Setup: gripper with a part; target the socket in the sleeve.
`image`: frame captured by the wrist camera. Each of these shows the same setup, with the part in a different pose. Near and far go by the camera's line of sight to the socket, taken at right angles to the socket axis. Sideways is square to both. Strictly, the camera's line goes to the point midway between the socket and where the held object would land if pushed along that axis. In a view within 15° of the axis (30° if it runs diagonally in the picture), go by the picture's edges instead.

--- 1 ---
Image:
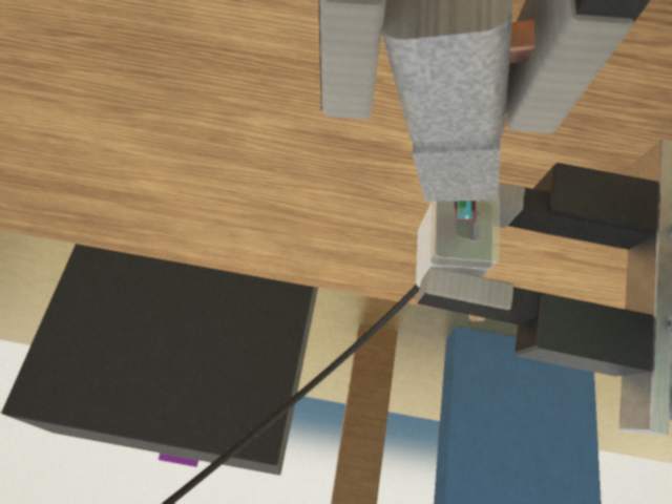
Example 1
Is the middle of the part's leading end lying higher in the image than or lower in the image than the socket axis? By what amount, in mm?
1.9 mm higher

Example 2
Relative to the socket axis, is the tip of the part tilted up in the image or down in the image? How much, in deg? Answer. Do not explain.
1° down

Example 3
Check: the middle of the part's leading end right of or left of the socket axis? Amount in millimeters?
2.6 mm left

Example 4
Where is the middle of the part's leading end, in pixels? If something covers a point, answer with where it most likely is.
[466, 209]

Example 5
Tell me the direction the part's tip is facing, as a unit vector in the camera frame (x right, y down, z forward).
[0.25, 0.30, 0.92]

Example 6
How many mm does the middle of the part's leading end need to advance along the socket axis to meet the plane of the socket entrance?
8.6 mm

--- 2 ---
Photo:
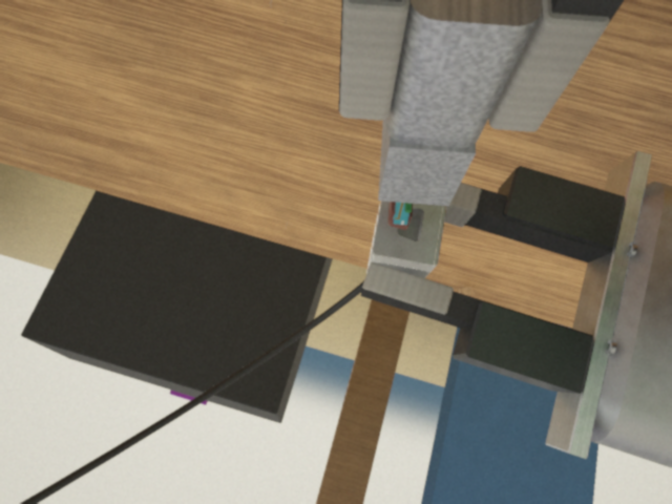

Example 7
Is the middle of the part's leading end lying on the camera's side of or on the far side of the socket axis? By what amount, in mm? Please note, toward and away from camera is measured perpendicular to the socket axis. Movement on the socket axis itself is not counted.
0.6 mm to the far side

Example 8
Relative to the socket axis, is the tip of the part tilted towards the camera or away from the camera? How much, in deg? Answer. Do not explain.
7° towards

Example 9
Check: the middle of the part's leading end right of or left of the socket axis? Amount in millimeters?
4.7 mm left

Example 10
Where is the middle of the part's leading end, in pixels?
[398, 215]

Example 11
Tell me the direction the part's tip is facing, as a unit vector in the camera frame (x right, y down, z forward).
[-0.01, 0.33, 0.94]

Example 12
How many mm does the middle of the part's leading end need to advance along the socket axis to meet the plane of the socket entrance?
1.2 mm

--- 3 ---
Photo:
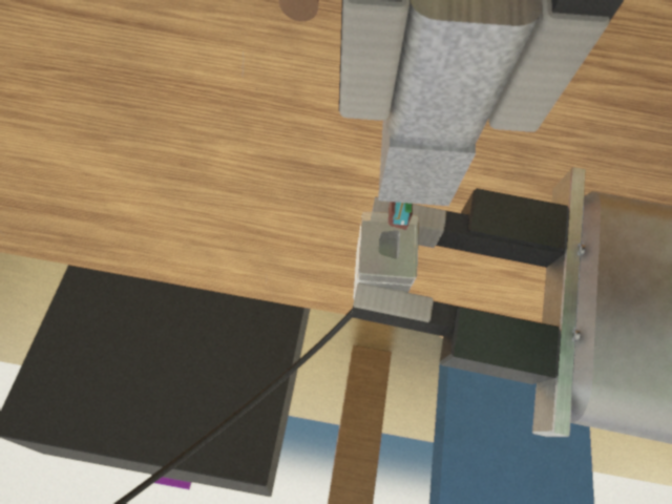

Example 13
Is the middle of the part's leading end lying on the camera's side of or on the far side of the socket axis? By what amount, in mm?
0.0 mm

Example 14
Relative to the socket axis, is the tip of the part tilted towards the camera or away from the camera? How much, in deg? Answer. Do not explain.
0°

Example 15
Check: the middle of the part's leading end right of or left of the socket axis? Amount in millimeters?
0.0 mm

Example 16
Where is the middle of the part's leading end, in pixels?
[398, 215]

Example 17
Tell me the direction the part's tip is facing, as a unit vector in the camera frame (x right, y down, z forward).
[-0.01, 0.33, 0.94]

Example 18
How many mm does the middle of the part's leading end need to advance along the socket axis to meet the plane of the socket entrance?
26.5 mm

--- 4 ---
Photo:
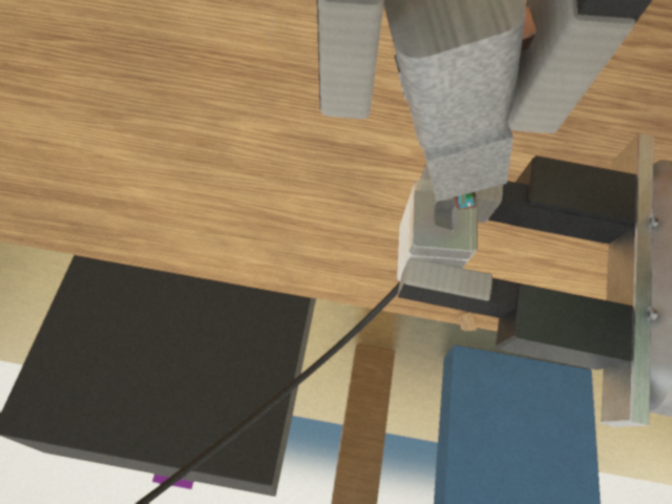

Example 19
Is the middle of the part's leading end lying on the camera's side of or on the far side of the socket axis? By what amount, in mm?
4.4 mm to the far side

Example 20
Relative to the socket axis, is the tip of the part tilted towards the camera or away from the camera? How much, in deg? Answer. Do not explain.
12° away

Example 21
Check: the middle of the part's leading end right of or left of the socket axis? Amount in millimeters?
2.3 mm right

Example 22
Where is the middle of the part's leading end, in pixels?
[462, 196]

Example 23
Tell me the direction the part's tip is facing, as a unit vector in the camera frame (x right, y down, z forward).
[0.25, 0.23, 0.94]

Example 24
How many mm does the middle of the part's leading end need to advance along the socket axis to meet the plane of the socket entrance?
8.0 mm

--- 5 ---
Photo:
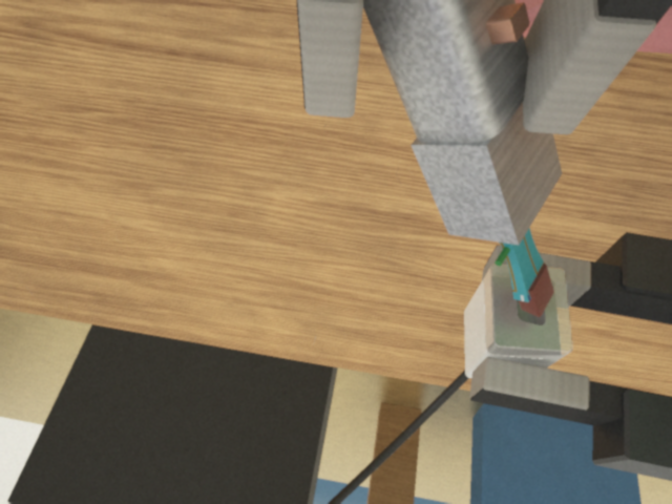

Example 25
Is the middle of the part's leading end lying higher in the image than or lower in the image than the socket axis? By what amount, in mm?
0.2 mm lower

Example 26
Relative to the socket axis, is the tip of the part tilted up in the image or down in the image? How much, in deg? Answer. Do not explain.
23° down

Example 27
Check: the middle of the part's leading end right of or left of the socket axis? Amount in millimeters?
0.5 mm right

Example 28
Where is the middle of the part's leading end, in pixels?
[536, 302]

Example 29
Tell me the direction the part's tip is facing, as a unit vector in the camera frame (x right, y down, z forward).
[0.42, 0.69, 0.58]

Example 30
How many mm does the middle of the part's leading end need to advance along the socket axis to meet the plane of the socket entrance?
3.8 mm
